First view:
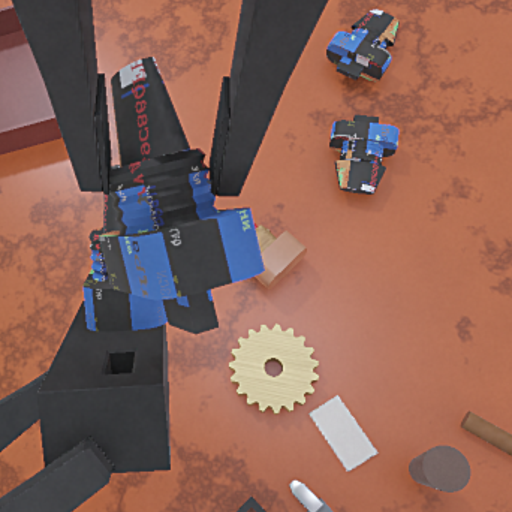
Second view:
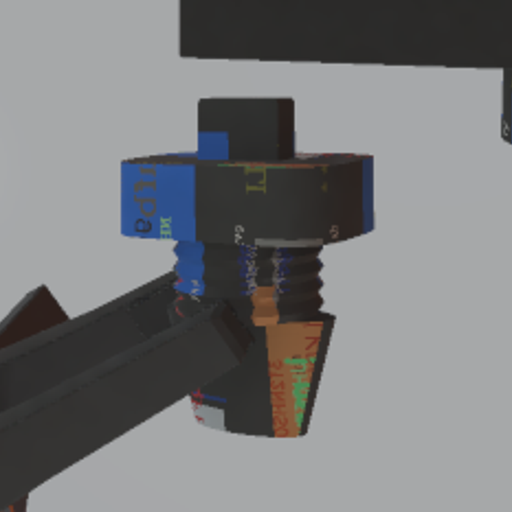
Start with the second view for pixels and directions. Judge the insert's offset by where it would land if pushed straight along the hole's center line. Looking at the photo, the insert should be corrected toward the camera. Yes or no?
Yes
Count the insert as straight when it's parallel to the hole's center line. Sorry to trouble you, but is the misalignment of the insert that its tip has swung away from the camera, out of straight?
Yes
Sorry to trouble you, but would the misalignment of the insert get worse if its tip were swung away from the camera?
Yes
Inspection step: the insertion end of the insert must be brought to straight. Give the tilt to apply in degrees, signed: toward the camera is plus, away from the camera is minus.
9°
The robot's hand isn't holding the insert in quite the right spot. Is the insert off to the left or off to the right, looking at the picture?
It's off to the left.
